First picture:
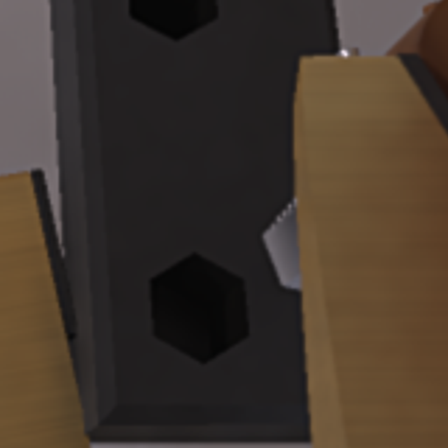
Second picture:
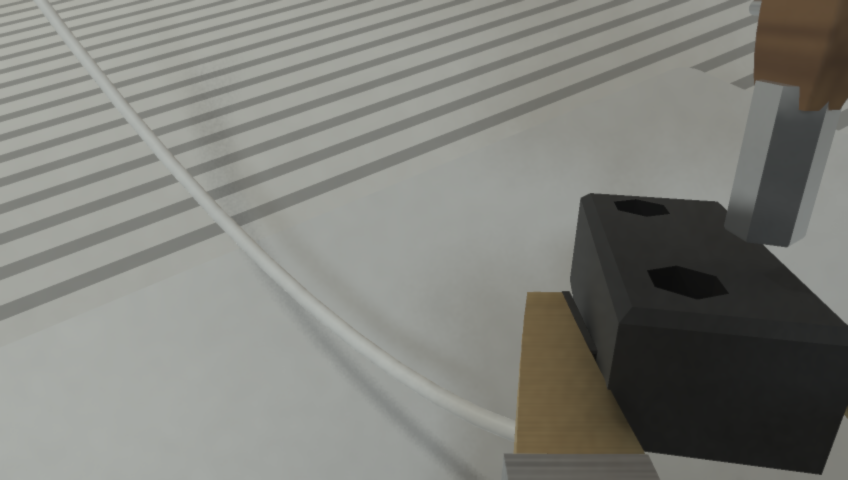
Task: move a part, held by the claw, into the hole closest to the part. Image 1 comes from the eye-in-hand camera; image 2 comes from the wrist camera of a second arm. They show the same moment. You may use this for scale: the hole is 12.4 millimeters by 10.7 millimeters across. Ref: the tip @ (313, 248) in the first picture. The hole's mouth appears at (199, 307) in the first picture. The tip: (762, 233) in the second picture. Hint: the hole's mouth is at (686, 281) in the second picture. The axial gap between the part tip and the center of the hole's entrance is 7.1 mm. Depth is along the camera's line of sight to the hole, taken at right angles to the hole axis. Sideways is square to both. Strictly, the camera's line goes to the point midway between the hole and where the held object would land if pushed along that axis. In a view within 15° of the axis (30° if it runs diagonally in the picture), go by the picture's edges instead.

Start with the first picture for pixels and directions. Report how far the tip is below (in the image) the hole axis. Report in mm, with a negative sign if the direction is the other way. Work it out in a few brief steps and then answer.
Tip at (313, 248), hole at (199, 307)
Gap along the axis ≈ 7.1 mm
Pushed straight in, it lands at (296, 261)
Its miss has a component of 47.1 px up in the image
Scale that way ≈ 9.07 px/mm
Offset = 47.1 / 9.07 = 5.2 mm
Answer: -5.2

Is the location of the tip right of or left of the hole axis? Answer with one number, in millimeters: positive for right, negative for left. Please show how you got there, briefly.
Tip at (313, 248), hole at (199, 307)
Gap along the axis ≈ 7.1 mm
Pushed straight in, it lands at (296, 261)
Its miss has a component of 101.8 px right
Scale that way ≈ 8.92 px/mm
Offset = 101.8 / 8.92 = 11.4 mm
Answer: 11.4

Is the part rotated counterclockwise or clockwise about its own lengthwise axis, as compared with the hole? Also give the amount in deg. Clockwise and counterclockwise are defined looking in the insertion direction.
counterclockwise, 17 deg

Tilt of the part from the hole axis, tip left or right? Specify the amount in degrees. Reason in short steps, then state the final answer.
Tip at (313, 248)
10 mm back along its center line: (337, 231)
If it were straight, that would be at (339, 227)
The difference has a component of 2.6 px left
At about 9.73 px/mm, that's 2.6 / 9.73 = 0.3 mm
Its tail end leans asin(0.3 / 10) = 2° that way, so its tip points right
Answer: right, 2 deg
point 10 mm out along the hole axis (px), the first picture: (218, 291)
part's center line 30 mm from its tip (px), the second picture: (814, 30)
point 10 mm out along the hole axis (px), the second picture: (699, 221)
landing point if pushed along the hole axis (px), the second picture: (752, 274)
